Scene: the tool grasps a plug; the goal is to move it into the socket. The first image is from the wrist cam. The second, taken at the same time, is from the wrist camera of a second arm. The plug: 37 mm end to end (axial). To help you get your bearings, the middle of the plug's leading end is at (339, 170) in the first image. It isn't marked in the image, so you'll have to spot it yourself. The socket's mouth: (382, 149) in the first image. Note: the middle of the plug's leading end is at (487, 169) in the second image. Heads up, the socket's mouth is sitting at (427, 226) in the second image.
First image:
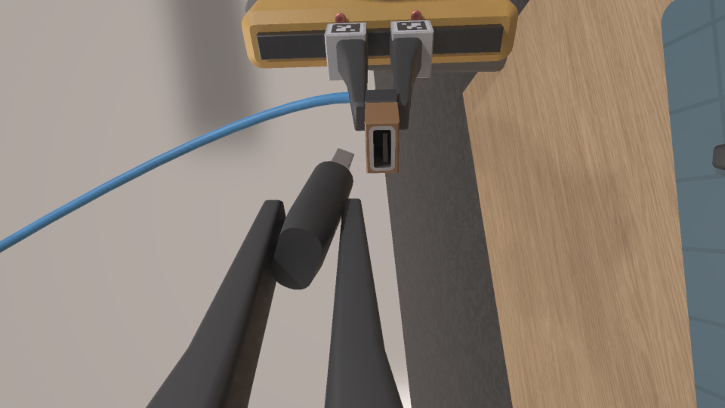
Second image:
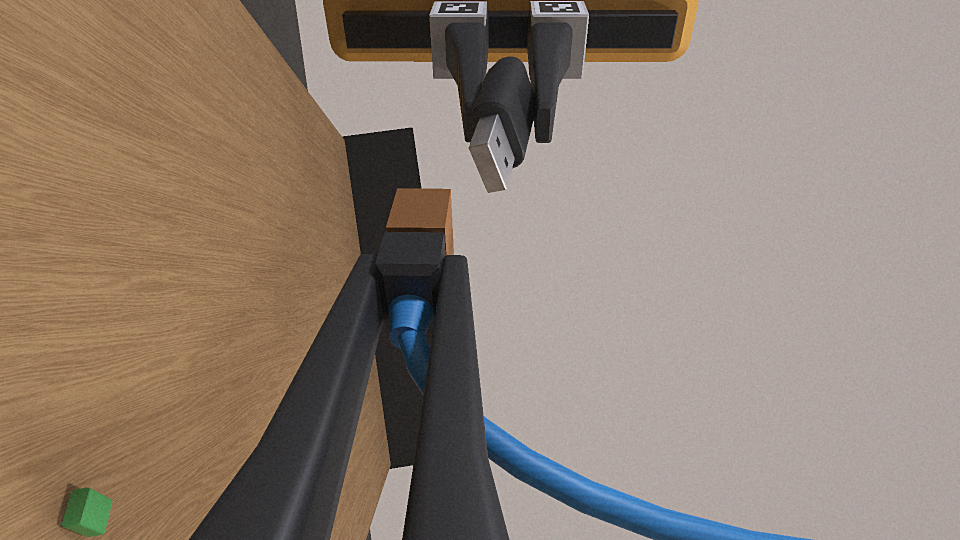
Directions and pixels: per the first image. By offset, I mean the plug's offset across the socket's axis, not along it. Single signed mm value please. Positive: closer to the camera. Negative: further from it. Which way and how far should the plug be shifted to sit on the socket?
-2.8
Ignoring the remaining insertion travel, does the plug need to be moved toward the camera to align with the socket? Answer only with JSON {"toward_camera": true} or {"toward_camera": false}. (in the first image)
{"toward_camera": false}
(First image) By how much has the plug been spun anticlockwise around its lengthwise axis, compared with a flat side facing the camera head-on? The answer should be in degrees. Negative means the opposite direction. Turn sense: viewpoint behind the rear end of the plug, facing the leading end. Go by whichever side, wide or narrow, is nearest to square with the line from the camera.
7
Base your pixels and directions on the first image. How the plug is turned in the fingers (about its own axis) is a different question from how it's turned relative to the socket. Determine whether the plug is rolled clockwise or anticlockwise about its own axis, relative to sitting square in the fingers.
Clockwise
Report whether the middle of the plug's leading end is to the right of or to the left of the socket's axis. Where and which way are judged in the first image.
Left
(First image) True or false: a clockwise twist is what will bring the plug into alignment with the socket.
False
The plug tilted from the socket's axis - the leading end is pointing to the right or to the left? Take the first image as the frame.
Right
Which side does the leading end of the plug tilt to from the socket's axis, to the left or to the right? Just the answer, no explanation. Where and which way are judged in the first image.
Right
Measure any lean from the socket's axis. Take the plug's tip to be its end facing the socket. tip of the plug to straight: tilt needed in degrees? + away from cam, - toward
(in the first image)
-6°
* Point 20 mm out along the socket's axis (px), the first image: (383, 189)
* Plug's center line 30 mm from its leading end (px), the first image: (306, 237)
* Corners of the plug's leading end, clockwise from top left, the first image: (337, 147), (354, 153), (341, 191), (325, 185)
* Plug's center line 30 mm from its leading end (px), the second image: (509, 98)
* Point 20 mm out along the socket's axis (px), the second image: (437, 175)
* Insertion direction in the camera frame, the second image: [-0.04, 0.62, -0.78]
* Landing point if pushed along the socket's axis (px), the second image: (485, 211)
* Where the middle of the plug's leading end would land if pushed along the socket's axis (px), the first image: (343, 139)
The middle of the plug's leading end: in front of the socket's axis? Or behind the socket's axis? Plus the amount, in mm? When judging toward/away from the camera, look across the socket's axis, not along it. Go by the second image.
In front, 5.2 mm
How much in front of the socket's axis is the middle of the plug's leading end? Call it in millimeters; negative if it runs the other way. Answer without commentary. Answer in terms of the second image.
5.2
